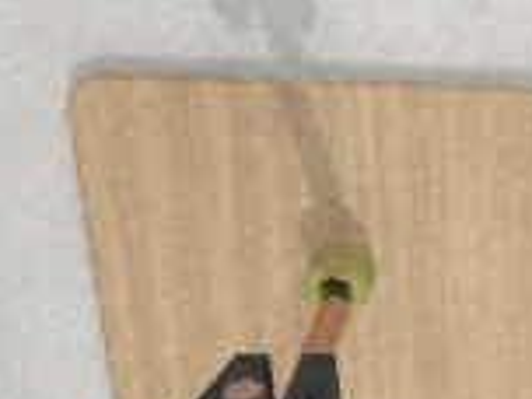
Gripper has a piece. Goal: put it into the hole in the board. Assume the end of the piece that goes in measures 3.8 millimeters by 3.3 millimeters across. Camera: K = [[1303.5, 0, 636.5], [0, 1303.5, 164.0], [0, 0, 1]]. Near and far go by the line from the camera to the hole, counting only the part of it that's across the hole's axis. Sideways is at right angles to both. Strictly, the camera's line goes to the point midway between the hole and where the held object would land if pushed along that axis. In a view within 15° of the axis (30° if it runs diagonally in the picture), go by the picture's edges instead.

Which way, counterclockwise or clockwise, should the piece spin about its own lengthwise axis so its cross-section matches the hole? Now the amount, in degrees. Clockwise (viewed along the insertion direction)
Can't tell exactly from this view: probably between 27 degrees clockwise and 4 degrees counterclockwise. I'd look again from closer, or from another side.
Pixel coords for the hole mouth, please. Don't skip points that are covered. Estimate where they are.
[334, 292]
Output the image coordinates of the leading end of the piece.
[336, 307]
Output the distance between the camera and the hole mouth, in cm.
16.4 cm
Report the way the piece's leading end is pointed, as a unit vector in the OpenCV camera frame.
[0.01, -0.42, 0.91]
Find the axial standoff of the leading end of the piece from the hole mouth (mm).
3.5
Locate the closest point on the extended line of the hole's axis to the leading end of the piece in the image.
[328, 307]
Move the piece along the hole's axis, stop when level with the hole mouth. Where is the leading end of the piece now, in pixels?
[342, 292]
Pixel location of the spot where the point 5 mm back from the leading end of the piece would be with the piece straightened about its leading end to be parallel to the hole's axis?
[327, 330]
